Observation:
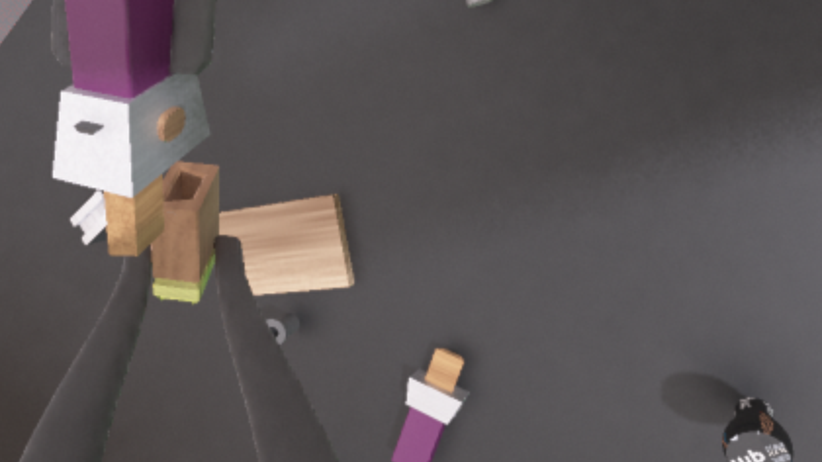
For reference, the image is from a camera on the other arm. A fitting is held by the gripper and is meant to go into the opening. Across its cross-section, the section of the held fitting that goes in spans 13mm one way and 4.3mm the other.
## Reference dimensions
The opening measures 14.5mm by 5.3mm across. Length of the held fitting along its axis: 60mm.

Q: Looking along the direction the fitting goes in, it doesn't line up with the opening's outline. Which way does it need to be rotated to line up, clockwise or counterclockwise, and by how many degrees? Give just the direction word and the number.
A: counterclockwise 15
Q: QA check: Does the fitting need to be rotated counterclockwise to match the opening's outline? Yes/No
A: Yes
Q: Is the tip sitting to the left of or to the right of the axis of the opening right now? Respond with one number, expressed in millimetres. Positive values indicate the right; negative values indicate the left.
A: -9
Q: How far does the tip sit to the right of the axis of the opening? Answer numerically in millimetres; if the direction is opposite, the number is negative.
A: -9
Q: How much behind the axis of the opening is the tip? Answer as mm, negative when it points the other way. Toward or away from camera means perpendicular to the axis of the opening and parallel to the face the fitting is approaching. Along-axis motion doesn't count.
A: -30
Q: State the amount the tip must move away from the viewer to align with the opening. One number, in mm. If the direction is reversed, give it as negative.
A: +30
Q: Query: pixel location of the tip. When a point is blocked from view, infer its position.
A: (140, 240)
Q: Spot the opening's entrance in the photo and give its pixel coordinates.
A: (185, 184)
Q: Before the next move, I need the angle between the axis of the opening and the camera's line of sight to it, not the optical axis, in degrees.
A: 61°
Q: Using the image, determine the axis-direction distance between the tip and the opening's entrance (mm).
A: 6 mm
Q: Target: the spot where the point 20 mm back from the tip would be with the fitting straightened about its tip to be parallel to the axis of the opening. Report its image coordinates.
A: (134, 135)
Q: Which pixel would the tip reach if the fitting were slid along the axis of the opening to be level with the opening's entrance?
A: (142, 268)
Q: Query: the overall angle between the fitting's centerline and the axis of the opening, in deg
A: 1°
